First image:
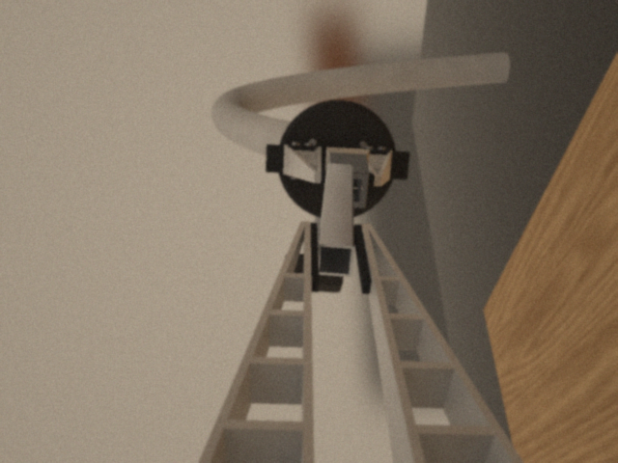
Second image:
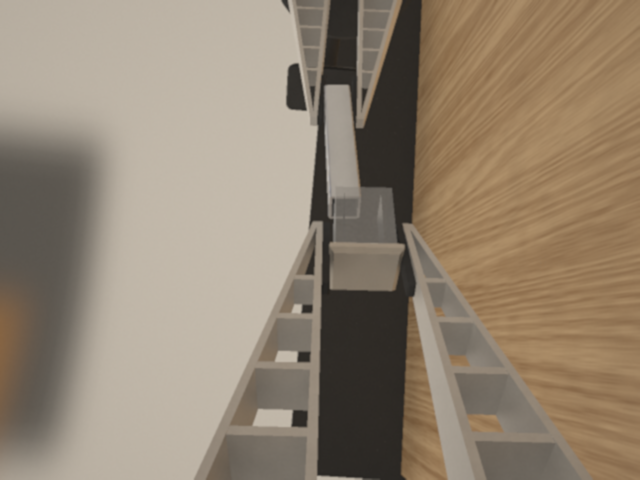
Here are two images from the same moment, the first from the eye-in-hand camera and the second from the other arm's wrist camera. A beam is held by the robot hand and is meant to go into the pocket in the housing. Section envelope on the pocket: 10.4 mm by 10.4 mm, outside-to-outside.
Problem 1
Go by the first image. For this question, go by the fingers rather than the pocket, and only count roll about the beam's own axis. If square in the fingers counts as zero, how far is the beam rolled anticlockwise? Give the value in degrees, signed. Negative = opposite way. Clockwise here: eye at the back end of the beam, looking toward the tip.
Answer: -0.1
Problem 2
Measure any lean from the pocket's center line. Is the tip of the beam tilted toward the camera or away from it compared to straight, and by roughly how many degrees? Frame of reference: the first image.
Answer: Away from the camera, 1.8°
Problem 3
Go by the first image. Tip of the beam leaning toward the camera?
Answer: No
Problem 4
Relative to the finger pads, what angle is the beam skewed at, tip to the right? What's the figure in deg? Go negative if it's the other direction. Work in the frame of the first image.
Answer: +4.5
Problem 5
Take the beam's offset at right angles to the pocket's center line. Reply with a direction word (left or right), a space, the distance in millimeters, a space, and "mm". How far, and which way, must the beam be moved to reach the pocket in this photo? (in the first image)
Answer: right 3.1 mm
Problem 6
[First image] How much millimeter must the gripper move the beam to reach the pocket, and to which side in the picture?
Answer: 3.1 mm to the right
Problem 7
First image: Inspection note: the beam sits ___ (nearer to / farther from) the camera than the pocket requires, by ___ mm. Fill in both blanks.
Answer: Nearer to, 9.8 mm
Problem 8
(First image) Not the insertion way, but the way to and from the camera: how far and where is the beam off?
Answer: 9.8 mm too close to the camera
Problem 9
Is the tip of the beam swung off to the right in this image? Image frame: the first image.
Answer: Yes.
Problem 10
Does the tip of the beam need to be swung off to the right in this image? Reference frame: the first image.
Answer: No.
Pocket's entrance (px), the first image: [348, 190]
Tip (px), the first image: [339, 176]
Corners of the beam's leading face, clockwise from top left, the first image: [327, 163], [353, 164], [351, 188], [325, 187]
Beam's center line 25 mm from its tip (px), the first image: [338, 203]
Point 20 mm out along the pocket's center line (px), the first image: [350, 212]
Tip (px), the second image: [344, 207]
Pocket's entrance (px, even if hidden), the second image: [361, 205]
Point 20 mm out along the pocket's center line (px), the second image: [359, 159]
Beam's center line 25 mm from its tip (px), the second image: [341, 156]
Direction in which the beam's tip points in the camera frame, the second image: [0.02, 0.76, -0.65]
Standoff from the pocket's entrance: 7.6 mm
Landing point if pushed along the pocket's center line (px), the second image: [344, 225]
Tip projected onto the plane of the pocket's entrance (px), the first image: [339, 168]
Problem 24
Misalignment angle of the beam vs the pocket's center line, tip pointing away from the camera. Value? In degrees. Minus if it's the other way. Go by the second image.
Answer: -1.3
